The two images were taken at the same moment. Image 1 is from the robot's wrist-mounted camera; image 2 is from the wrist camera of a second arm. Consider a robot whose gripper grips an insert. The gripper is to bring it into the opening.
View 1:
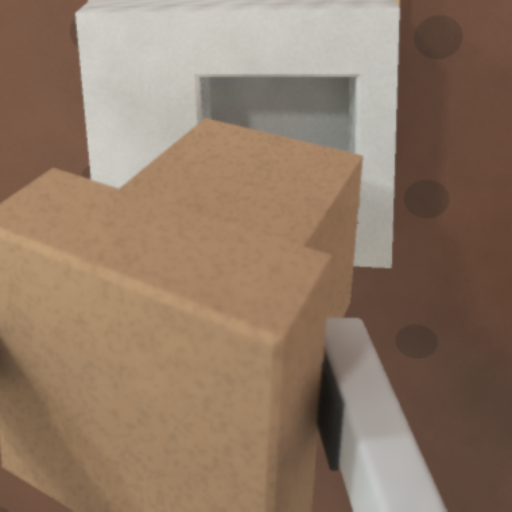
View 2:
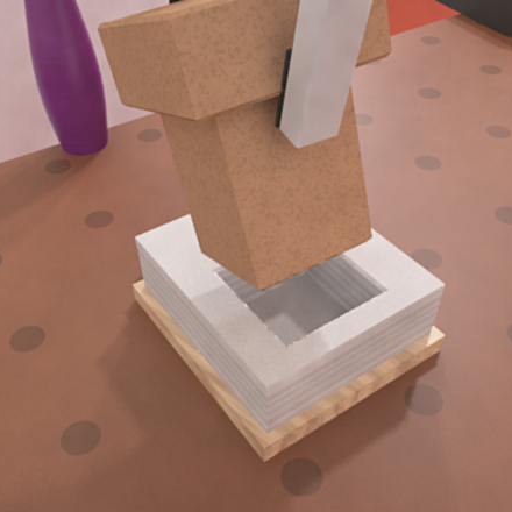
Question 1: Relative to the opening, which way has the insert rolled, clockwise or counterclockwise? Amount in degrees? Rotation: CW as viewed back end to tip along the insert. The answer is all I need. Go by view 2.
4° clockwise
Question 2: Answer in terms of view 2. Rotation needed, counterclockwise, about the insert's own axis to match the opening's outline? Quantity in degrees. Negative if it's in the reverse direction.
4
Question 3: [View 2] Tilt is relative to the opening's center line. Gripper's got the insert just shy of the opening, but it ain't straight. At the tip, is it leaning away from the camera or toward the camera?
Toward
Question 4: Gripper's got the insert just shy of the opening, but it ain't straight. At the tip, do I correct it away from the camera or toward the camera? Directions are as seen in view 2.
Away
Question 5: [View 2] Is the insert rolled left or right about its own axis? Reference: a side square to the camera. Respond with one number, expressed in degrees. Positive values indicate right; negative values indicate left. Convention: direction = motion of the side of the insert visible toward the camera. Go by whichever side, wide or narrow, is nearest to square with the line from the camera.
26
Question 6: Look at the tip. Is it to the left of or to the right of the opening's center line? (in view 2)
Left
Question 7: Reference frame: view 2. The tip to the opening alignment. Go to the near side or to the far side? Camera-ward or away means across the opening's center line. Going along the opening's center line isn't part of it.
Far side
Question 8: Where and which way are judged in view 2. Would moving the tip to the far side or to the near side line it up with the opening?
Far side
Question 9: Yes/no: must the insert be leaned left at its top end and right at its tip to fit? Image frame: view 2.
no
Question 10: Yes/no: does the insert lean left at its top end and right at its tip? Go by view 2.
yes
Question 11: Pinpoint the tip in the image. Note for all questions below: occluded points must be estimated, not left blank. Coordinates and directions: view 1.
(277, 205)
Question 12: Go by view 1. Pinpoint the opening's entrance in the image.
(277, 149)
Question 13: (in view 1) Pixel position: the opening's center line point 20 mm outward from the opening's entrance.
(276, 188)
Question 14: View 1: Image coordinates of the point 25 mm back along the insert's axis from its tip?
(231, 265)
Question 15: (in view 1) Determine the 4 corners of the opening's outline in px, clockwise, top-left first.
(198, 77), (357, 78), (355, 220), (205, 213)
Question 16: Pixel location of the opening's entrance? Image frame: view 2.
(298, 280)
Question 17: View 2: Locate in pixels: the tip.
(283, 249)
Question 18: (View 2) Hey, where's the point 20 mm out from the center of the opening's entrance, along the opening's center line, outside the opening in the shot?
(301, 230)
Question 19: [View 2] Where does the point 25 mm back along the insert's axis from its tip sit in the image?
(264, 166)
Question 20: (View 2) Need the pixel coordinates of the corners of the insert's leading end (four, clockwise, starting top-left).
(207, 255), (300, 215), (366, 241), (261, 291)
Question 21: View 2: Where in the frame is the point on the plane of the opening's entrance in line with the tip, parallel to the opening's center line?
(282, 289)
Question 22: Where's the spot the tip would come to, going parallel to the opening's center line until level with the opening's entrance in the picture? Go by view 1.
(278, 172)
